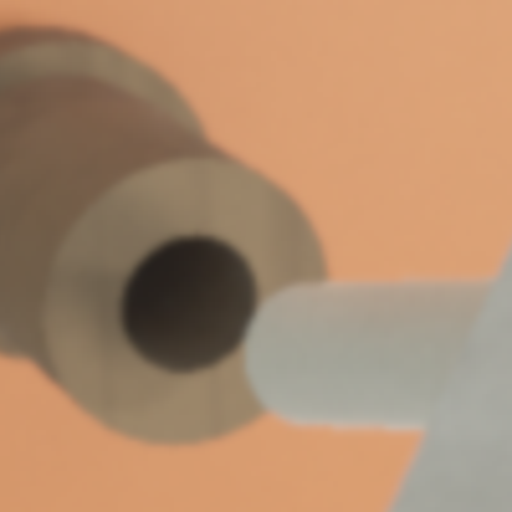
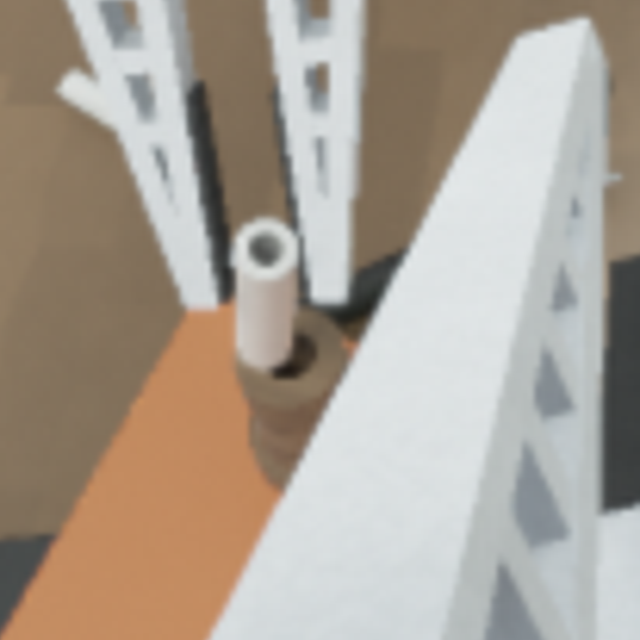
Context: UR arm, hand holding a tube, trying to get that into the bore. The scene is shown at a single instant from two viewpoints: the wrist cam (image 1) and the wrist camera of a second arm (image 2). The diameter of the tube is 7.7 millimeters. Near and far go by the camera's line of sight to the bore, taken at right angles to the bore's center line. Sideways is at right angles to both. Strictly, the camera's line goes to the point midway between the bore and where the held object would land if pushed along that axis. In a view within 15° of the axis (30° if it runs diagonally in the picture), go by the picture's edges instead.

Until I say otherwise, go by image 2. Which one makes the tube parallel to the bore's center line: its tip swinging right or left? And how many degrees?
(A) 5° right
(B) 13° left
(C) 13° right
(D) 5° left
A
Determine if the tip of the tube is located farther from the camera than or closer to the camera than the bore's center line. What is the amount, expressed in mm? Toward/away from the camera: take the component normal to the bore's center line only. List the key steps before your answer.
Image 2: tip at (264, 342), bore at (289, 355)
Image 1: tip at (309, 354), bore at (190, 304)
Let g be the gap along the axis, d the offset away from image 2's camera, and s the offset to the right in image 2
s ≈ -2.8 mm
In image 2 it looks 3.0 mm out along the axis: 0.48 g + 0.88 d + 0.01 s = 3.0
In image 1 it looks -1.8 mm across the axis (down is positive): 1.0 d - 0.05 s = -1.8
Solving: g = 9.9 mm, d = -1.9 mm
Answer: Closer, 1.9 mm
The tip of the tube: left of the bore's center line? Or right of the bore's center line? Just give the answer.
Left
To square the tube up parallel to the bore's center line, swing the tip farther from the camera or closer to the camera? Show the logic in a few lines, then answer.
Tip at (264, 342)
30 mm back along its center line: (265, 283)
If it were straight, that would be at (227, 237)
The difference has a component of 51.9 px closer to the camera
At about 6.53 px/mm, that's 51.9 / 6.53 = 7.9 mm
Its rear end leans asin(7.9 / 30) = 15° that way, so its tip points farther from the camera
Answer: Closer
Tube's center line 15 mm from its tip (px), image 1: (447, 355)
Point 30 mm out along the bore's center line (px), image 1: (395, 462)
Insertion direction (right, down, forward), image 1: [-0.48, -0.23, 0.84]
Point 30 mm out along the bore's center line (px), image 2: (256, 255)
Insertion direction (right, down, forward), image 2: [-0.01, 0.56, 0.83]
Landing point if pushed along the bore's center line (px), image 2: (275, 372)
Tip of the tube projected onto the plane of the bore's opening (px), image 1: (246, 307)
